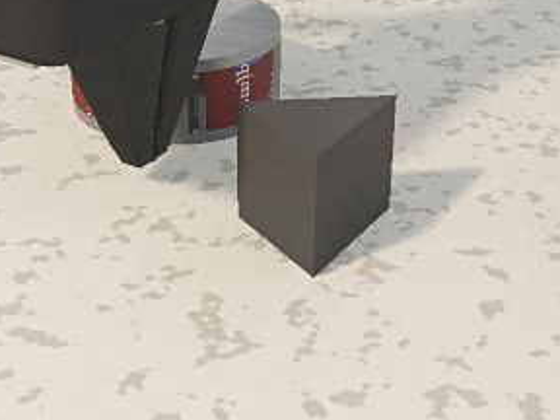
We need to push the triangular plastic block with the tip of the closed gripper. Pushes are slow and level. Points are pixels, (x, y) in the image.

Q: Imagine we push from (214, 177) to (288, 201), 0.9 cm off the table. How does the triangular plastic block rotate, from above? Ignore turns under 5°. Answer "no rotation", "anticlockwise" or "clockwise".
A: anticlockwise
